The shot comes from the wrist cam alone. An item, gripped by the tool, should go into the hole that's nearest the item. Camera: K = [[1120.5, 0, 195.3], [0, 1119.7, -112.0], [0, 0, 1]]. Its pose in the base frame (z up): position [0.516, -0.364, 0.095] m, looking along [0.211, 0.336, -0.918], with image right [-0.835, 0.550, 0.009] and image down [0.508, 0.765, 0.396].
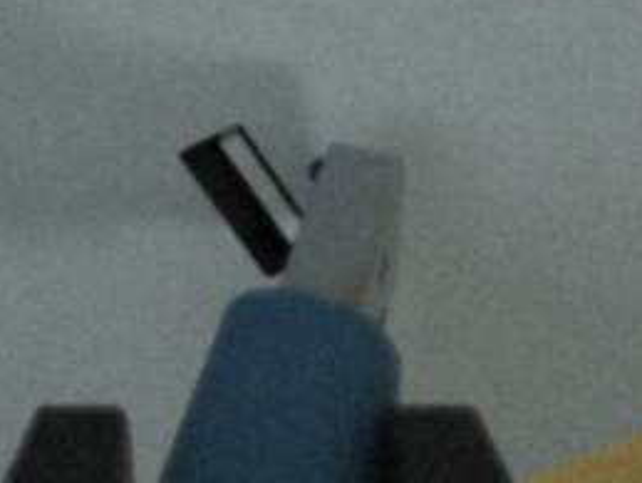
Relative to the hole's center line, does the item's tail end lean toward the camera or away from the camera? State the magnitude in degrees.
away, 8 deg

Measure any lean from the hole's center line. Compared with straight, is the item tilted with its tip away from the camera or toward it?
It's tilted with its tip toward the camera.

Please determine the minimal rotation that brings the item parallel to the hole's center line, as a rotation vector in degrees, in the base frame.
[-2, -24, 0]

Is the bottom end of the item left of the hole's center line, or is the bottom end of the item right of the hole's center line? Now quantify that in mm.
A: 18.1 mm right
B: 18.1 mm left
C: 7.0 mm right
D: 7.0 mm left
C

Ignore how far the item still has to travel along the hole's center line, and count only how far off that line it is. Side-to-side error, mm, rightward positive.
7.0 mm

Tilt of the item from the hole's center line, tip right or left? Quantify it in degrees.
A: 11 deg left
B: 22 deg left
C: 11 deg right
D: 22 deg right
D

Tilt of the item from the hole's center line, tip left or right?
right

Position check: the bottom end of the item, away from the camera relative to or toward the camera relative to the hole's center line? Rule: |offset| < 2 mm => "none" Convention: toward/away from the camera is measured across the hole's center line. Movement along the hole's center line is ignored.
none

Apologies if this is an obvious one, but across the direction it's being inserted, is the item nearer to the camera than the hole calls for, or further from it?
nearer

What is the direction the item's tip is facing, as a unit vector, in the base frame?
[-0.40, 0.03, -0.92]

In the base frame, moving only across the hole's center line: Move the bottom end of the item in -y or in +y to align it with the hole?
-y

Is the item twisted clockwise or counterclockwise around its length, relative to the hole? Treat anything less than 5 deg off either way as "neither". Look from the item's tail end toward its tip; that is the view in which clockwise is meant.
clockwise

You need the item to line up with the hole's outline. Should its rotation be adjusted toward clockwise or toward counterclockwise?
It should be adjusted toward counterclockwise.

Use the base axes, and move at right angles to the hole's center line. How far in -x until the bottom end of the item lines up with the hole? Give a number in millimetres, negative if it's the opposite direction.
-7.0

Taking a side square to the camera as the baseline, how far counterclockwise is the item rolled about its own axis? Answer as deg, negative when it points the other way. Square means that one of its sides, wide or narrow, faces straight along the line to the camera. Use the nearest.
10

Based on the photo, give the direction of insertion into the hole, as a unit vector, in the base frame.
[0.00, 0.00, -1.00]
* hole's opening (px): x=254, y=203
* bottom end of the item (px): x=365, y=213
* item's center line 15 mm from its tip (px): x=299, y=435
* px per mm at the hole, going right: 15.0
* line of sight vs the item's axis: 51 deg
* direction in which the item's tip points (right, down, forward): [0.34, -0.54, 0.77]
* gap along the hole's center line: 4.4 mm
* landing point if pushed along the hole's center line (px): x=355, y=169
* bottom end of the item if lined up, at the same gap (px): x=258, y=248
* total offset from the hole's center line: 7.1 mm
